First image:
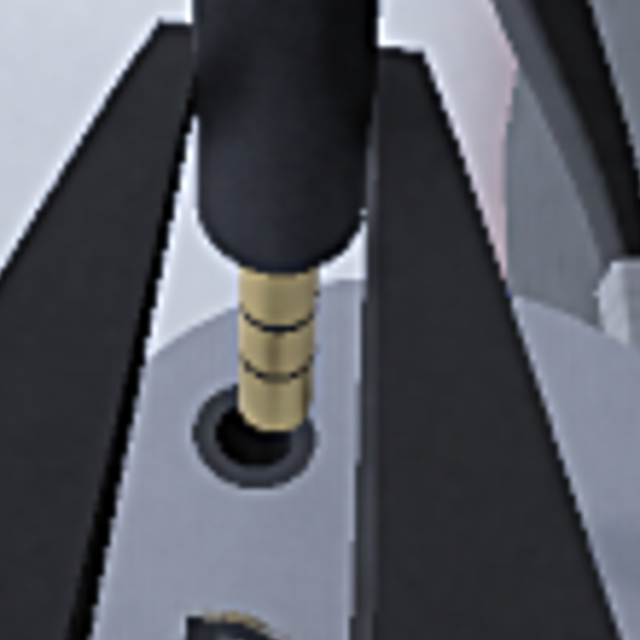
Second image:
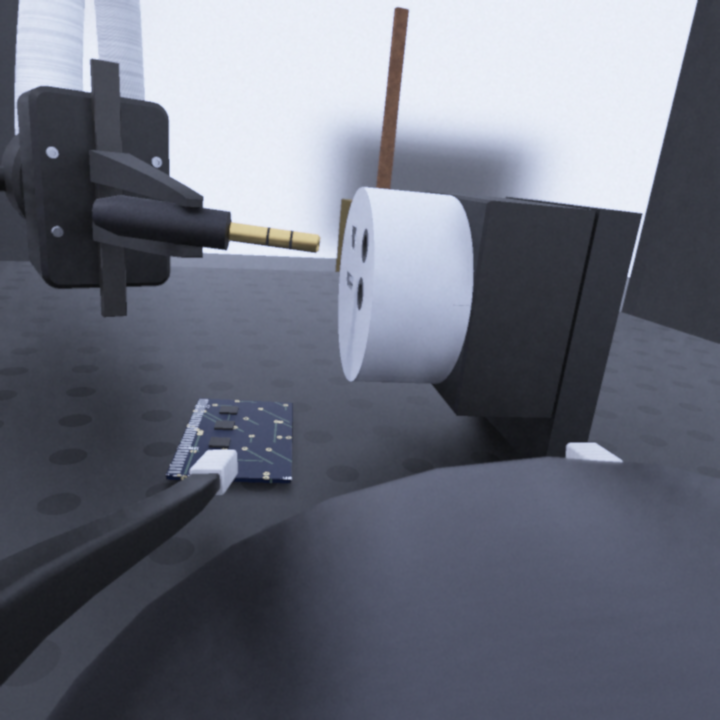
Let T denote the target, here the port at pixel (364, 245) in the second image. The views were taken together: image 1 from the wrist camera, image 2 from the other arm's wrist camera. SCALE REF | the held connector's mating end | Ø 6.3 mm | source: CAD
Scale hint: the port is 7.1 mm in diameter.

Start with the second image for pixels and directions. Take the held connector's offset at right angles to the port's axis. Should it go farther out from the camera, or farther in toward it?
Farther in toward the camera, 6.3 mm.

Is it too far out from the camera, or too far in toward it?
Too far out from the camera, 6.3 mm.

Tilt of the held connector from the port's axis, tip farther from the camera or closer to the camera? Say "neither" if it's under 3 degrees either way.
Closer

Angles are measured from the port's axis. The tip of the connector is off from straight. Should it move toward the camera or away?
away

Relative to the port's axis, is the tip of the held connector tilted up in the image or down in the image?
Down

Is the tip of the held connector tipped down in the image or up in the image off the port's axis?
Down

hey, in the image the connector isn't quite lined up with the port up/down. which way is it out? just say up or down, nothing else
down

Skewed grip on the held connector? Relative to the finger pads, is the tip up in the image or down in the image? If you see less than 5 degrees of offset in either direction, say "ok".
ok
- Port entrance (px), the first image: (254, 435)
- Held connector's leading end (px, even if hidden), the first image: (275, 402)
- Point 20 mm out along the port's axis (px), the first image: (271, 296)
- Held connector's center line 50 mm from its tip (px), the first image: (285, 40)
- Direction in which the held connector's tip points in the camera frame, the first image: [0.00, 0.69, 0.73]
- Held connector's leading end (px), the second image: (320, 244)
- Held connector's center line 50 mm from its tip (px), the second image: (165, 222)
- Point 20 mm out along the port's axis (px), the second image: (303, 241)
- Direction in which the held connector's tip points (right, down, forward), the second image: [0.99, 0.12, 0.10]
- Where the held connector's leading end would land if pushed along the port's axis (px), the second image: (361, 247)
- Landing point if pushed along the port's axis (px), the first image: (263, 496)

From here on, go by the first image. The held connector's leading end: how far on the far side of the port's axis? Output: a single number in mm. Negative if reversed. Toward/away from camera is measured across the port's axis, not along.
-6.1

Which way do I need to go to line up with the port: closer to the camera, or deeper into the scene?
Deeper into the scene.
